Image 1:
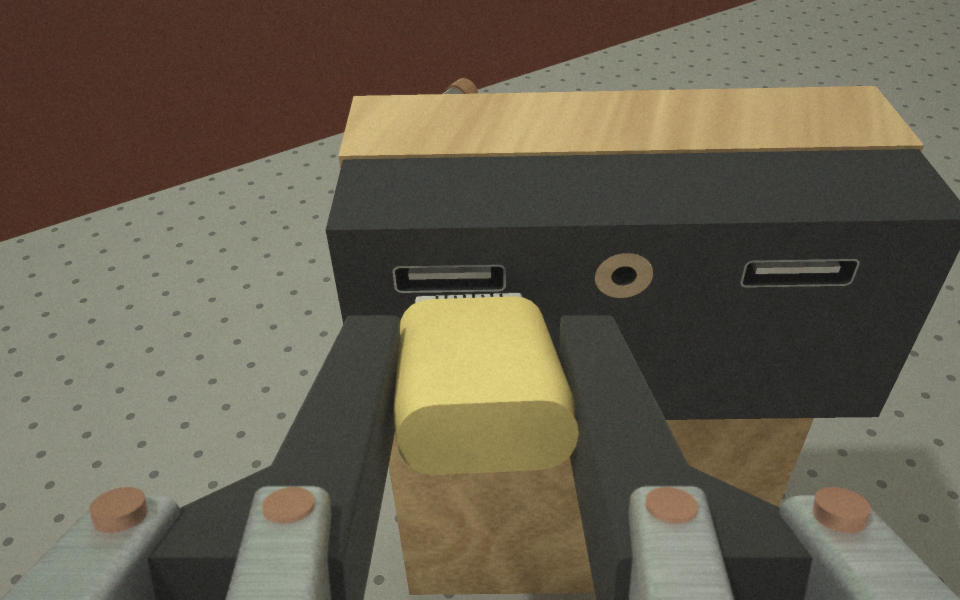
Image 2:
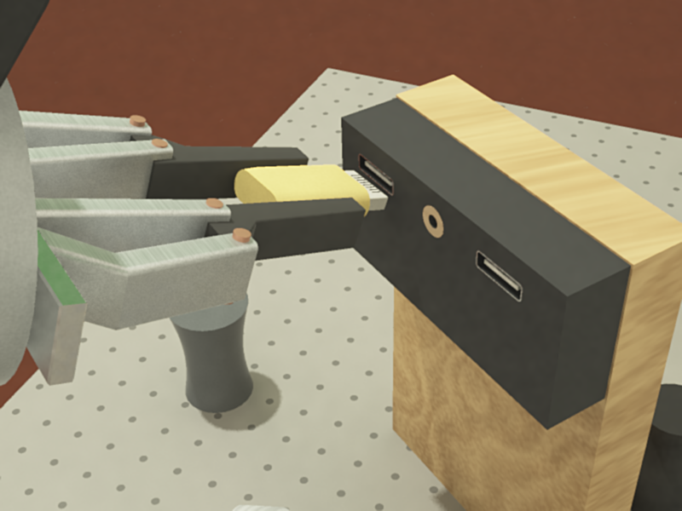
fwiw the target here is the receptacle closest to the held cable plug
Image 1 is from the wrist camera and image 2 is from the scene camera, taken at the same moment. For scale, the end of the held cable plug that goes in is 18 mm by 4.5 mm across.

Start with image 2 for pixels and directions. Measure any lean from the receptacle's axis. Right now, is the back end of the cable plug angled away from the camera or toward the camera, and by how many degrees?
Toward the camera, 17 degrees
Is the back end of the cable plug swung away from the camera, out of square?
No
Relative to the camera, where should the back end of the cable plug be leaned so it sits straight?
Away from the camera
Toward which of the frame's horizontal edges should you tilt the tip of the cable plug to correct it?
Toward the top edge
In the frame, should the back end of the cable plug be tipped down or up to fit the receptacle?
down
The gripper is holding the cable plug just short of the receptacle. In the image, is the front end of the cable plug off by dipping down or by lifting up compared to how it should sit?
down
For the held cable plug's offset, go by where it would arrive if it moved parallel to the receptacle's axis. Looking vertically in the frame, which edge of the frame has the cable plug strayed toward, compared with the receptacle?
The bottom edge
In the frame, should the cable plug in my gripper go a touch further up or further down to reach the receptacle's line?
up
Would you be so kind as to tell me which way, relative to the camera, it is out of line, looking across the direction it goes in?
Toward the camera
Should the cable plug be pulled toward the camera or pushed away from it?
pushed
